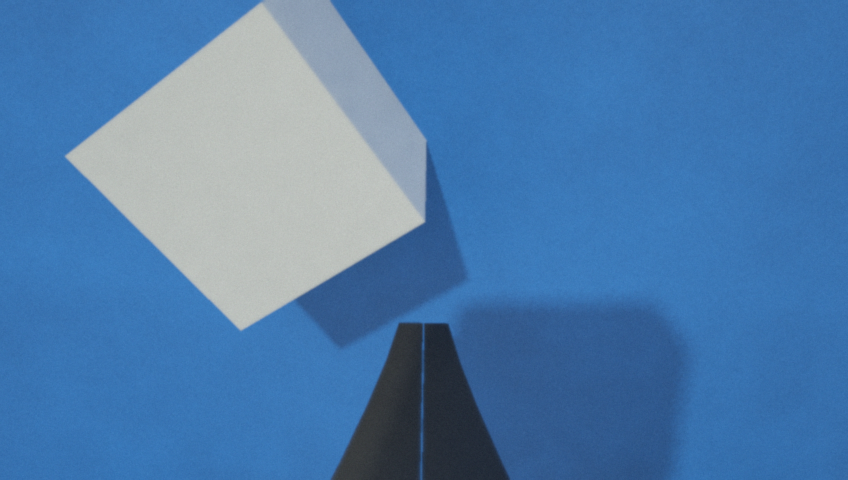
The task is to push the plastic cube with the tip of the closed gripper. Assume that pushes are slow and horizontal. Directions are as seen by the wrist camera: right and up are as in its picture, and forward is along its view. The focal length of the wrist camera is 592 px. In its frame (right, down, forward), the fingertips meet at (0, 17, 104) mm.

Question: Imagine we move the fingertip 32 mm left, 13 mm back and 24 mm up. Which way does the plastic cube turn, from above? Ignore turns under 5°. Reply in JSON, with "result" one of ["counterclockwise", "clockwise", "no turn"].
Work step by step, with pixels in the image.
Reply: The push goes from (423, 337) to (218, 196).
In the image, it goes mostly left.
The center of mass is at (278, 146). Projected to the push's height, it's at (271, 157).
The push's line passes below the center of mass.
Pushing left, below the center of mass, turns it clockwise.
Answer: {"result": "clockwise"}
